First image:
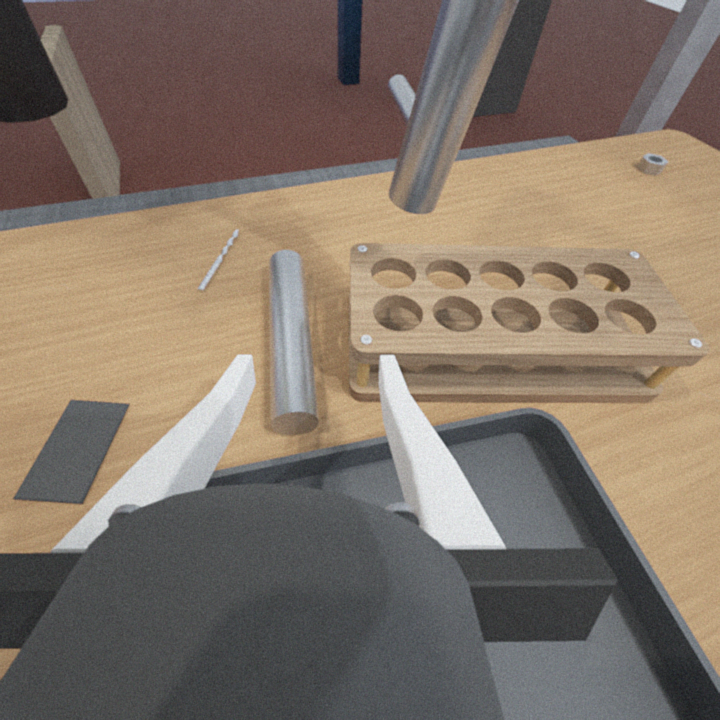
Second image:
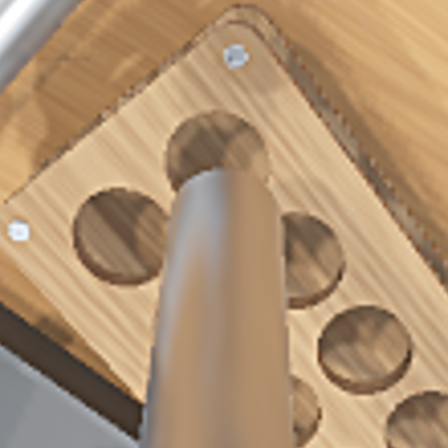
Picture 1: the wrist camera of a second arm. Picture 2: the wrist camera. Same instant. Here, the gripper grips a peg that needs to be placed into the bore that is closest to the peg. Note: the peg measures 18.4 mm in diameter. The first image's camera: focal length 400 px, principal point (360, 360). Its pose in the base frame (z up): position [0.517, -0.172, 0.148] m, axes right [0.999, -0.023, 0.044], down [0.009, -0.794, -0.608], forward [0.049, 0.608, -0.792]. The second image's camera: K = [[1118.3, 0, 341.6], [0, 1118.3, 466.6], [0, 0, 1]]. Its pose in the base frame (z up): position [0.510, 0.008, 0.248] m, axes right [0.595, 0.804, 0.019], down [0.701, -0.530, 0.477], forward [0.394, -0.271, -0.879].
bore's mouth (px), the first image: (393, 272)
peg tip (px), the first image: (412, 198)
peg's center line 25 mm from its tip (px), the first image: (436, 129)
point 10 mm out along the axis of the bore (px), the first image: (396, 253)
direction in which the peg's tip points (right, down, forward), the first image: [-0.19, 0.56, 0.81]
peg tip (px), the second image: (225, 222)
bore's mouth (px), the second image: (217, 164)
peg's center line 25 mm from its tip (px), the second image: (223, 296)
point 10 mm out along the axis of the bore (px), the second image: (213, 178)
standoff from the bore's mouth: 33 mm
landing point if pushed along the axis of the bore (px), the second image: (238, 172)
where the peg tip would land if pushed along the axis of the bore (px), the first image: (401, 269)
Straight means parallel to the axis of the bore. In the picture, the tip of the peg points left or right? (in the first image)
left
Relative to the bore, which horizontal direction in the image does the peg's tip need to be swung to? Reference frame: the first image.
Right
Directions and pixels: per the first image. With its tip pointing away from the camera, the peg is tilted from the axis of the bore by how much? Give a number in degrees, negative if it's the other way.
1
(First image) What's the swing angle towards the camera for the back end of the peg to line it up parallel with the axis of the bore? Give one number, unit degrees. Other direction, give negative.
-1
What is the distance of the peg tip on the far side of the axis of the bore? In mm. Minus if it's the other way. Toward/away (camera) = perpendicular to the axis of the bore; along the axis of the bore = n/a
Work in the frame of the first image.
3
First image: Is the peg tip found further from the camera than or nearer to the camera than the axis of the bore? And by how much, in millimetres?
further, 3 mm
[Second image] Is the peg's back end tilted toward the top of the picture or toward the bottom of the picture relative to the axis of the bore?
down
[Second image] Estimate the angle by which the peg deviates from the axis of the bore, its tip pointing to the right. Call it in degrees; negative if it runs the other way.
-3
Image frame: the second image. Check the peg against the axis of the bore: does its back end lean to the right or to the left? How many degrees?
right, 3°
